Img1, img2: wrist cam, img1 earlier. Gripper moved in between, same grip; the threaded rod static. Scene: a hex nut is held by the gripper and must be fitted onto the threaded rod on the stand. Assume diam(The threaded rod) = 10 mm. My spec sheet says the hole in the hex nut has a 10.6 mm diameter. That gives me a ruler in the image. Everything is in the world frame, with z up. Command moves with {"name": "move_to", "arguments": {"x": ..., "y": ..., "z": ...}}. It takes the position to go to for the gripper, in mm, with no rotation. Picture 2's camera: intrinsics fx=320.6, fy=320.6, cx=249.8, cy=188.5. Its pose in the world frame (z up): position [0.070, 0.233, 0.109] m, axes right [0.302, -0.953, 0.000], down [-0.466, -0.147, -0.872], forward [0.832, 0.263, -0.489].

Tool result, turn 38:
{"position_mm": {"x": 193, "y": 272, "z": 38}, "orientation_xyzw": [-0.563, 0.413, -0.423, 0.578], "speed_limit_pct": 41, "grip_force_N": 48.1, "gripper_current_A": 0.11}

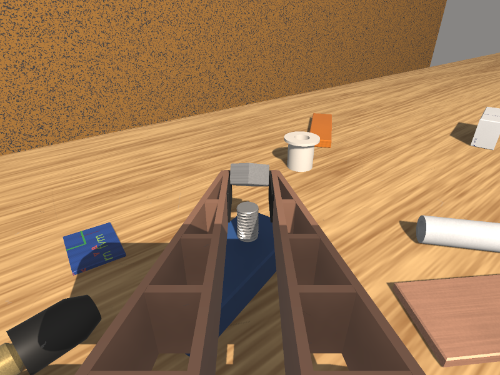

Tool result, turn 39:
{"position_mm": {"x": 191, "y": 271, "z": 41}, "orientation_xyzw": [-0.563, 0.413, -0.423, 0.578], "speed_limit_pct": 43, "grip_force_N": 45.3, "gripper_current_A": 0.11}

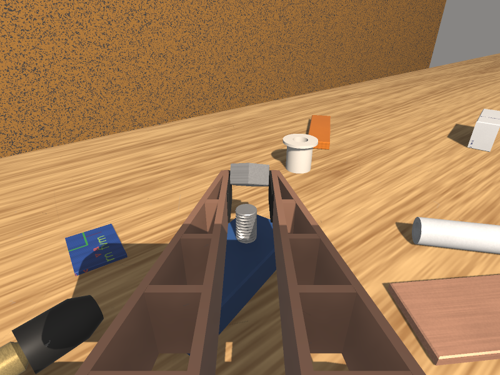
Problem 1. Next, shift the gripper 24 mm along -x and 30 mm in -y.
{"name": "move_to", "arguments": {"x": 167, "y": 241, "z": 41}}
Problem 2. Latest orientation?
[-0.563, 0.413, -0.423, 0.578]
